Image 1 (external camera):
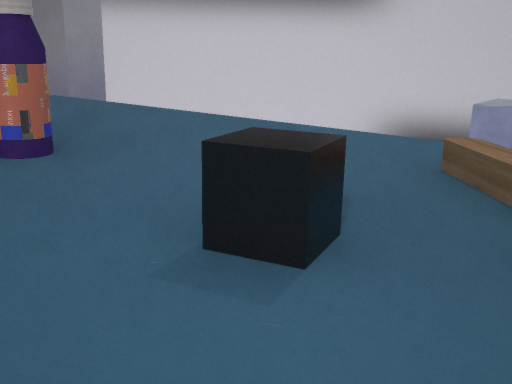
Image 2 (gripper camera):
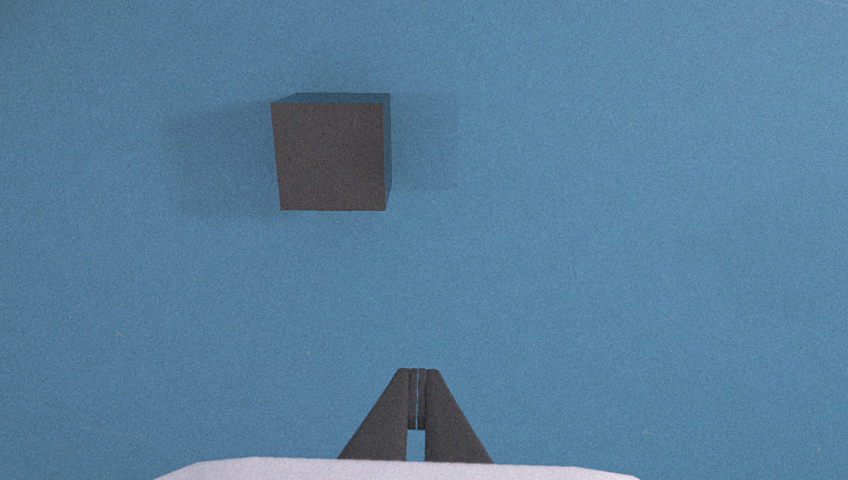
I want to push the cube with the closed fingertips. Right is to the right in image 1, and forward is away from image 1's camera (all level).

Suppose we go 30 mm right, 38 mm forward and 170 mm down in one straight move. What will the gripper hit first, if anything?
The cube
